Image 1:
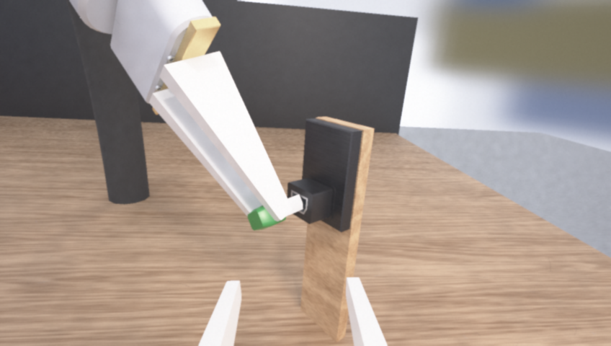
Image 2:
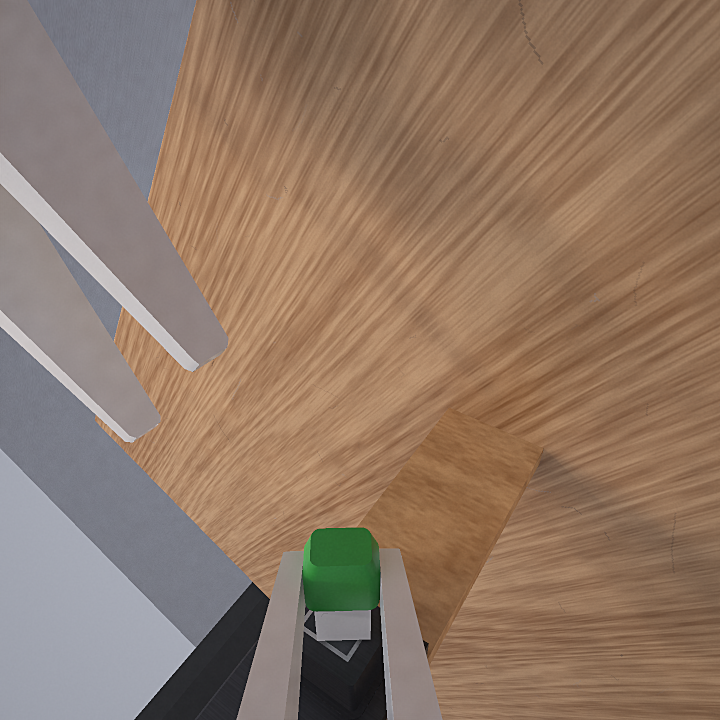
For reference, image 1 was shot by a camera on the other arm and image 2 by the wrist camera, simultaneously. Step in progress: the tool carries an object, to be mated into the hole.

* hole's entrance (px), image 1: (298, 202)
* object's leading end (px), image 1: (296, 203)
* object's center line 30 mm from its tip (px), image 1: (261, 217)
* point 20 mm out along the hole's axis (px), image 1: (275, 209)
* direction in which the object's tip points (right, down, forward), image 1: [0.73, -0.25, 0.63]
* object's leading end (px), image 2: (343, 623)
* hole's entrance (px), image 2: (335, 624)
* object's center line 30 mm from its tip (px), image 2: (341, 559)
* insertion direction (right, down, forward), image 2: [0.01, 0.76, 0.65]
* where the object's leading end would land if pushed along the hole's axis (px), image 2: (343, 624)
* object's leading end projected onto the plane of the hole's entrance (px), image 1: (296, 203)
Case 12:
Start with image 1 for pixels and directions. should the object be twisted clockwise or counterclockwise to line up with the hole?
clockwise
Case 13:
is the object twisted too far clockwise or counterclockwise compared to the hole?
counterclockwise
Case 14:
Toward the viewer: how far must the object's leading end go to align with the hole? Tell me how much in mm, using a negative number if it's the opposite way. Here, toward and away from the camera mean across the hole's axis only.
2.5
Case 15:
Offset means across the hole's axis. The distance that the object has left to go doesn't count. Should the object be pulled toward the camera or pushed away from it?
pulled
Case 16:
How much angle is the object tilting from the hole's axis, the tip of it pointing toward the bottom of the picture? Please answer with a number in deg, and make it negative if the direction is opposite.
-5.0
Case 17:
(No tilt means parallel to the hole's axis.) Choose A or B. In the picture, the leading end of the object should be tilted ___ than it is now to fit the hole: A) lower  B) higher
A
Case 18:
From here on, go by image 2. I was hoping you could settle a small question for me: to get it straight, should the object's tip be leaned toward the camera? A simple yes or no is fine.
No
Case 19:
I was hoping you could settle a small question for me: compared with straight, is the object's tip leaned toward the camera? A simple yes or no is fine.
Yes
